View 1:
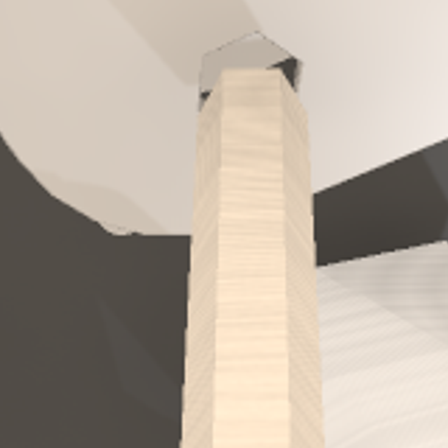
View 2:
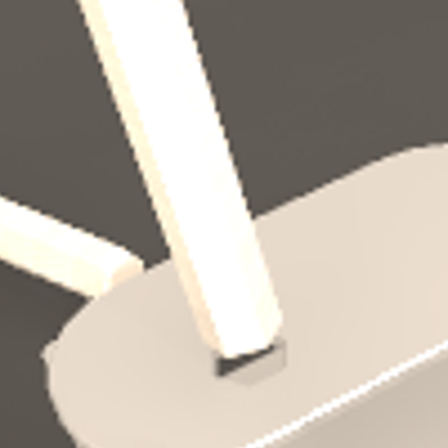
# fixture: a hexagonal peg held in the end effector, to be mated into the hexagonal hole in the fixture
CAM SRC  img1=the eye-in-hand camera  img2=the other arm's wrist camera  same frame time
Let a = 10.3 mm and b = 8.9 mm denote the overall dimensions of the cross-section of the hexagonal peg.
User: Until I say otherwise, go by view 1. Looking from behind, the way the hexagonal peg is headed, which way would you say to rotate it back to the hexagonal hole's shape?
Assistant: Counterclockwise.

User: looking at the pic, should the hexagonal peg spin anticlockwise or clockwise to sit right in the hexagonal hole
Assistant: anticlockwise

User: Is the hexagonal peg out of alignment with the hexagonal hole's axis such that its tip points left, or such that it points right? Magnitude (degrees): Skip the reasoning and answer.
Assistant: 4° right

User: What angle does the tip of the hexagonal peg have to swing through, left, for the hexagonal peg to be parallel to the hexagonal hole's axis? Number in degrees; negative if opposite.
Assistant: 4

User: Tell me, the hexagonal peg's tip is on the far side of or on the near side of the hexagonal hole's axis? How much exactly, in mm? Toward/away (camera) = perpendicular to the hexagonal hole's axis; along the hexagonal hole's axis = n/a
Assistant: 0.0 mm

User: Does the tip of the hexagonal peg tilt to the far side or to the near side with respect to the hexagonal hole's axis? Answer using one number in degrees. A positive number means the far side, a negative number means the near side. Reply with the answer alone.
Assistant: 4

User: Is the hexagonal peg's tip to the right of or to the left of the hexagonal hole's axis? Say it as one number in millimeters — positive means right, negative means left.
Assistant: 0.0
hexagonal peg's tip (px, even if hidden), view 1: (252, 111)
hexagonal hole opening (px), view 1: (249, 86)
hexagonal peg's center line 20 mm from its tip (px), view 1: (252, 239)
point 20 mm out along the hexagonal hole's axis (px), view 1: (267, 220)
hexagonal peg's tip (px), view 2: (244, 334)
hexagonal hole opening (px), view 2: (249, 356)
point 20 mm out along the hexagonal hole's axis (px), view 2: (222, 239)
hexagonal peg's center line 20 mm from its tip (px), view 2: (202, 210)
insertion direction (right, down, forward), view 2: [0.06, 0.71, 0.70]
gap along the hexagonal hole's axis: 4.0 mm
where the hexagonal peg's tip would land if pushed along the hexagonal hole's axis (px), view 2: (249, 356)
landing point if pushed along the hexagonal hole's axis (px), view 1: (249, 86)
